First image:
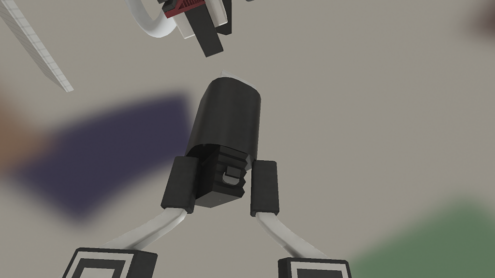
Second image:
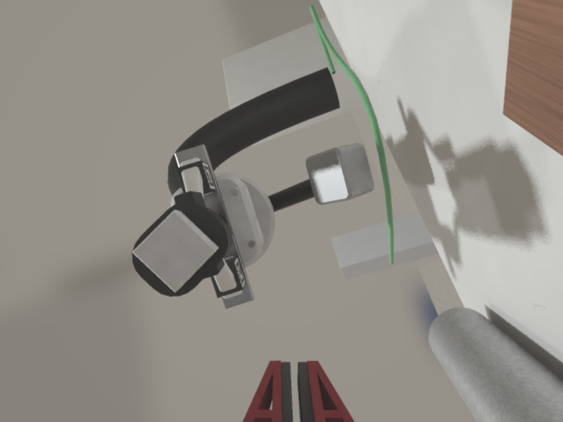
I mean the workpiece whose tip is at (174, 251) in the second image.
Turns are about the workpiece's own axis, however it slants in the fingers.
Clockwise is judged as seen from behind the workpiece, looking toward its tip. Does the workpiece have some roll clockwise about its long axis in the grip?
Yes
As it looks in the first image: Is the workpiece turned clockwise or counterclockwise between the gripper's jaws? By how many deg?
28 degrees clockwise
